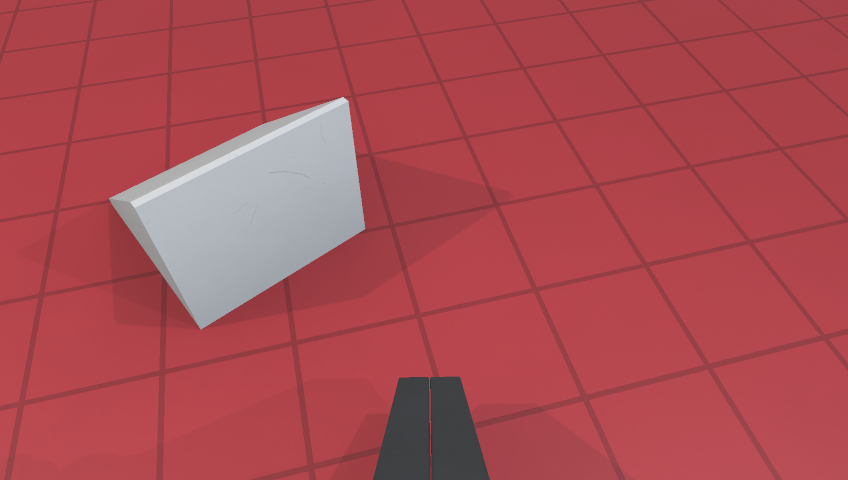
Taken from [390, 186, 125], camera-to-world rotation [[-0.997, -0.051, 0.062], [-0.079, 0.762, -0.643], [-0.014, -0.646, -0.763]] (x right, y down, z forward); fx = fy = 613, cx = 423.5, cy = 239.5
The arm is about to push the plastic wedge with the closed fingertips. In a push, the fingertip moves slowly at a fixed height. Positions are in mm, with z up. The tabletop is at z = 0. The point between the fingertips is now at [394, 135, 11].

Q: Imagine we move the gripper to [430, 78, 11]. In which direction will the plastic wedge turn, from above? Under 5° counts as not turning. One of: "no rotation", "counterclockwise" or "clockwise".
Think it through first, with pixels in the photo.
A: The push goes from [430, 416] to [309, 197].
In the photo, it goes mostly up.
The center of mass is at [237, 195]. Projected to the push's height, it's at [240, 204].
The push's line passes right of the center of mass.
Pushing up, right of the center of mass, turns it counterclockwise.
Answer: counterclockwise

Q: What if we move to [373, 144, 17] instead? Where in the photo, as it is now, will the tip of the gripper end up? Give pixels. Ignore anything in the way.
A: [547, 461]

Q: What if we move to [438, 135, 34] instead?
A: [170, 341]
